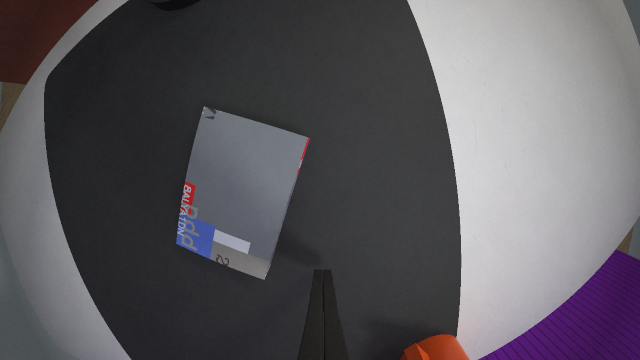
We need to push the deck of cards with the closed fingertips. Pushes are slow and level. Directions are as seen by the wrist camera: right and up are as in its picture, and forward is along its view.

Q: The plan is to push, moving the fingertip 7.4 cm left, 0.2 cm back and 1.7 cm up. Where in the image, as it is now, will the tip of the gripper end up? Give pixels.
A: [218, 247]

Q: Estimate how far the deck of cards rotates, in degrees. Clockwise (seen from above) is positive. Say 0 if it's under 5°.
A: 34

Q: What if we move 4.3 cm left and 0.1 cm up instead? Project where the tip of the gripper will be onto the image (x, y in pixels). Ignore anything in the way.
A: [262, 270]

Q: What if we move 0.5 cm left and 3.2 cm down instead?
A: [316, 311]
